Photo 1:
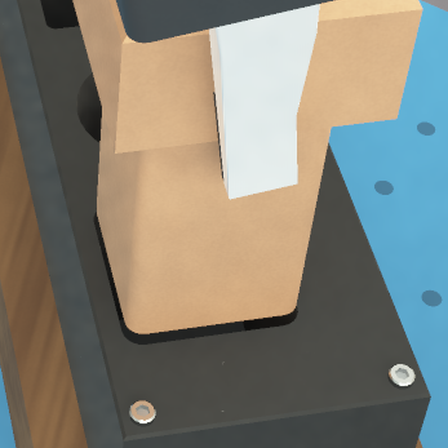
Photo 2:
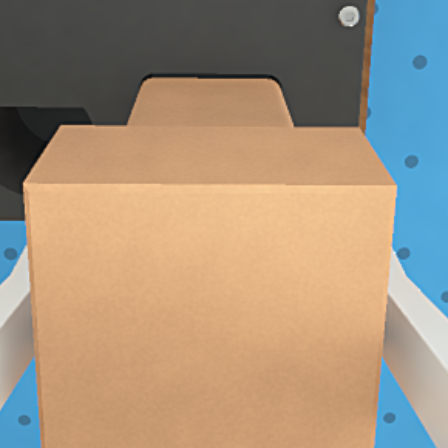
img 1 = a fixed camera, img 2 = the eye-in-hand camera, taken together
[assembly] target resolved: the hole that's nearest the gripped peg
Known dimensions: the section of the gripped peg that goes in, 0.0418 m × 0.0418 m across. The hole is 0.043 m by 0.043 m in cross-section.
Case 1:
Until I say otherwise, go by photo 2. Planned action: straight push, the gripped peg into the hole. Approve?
Yes. It's lined up and straight, so slide it straight in.
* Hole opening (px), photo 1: (193, 263)
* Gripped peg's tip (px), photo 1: (194, 254)
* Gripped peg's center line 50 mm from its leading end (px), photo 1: (211, 115)
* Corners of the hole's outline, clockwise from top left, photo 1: (90, 207), (254, 186), (302, 323), (125, 347)
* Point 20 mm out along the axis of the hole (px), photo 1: (199, 211)
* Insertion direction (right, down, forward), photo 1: [0.00, 0.73, 0.69]
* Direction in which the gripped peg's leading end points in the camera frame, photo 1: [0.00, 0.72, 0.69]
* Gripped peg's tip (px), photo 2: (210, 145)
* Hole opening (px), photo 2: (210, 141)
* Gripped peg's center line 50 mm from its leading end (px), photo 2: (210, 212)
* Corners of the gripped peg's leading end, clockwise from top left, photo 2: (139, 77), (281, 79), (276, 209), (142, 208)
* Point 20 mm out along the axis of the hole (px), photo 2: (210, 164)
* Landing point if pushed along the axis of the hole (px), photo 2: (210, 142)
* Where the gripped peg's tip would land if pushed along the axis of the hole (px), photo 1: (192, 263)
